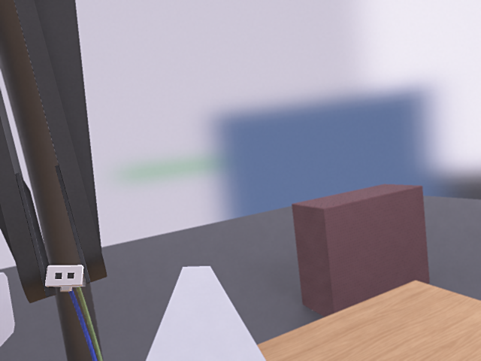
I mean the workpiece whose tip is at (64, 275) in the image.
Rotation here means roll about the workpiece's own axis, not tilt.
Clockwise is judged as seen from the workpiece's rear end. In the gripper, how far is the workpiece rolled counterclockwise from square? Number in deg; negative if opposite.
19

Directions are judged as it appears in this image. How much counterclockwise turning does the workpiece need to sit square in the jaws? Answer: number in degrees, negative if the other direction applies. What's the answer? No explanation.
19

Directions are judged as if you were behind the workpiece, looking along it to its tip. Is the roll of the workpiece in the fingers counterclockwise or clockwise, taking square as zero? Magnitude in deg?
counterclockwise, 19 deg
